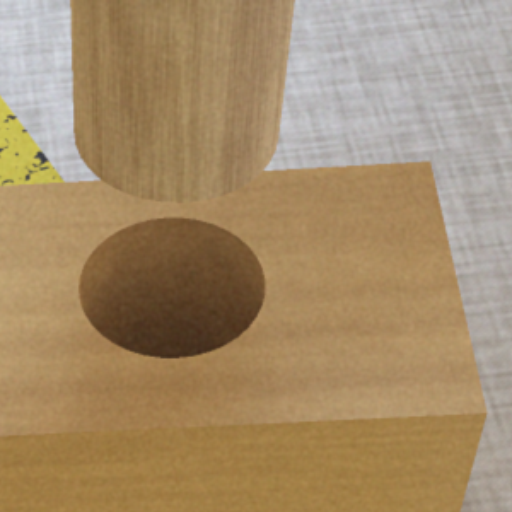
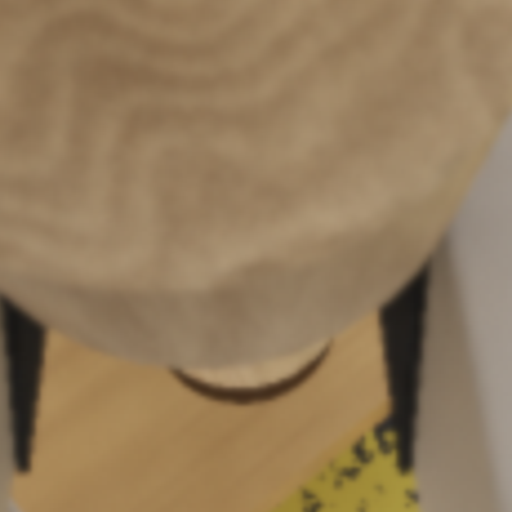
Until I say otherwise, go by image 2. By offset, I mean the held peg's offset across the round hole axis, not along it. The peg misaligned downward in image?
Yes
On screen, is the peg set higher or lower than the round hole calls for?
lower
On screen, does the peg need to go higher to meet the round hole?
Yes
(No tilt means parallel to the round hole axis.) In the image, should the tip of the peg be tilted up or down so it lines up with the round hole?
down
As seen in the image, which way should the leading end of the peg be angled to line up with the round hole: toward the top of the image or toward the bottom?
bottom
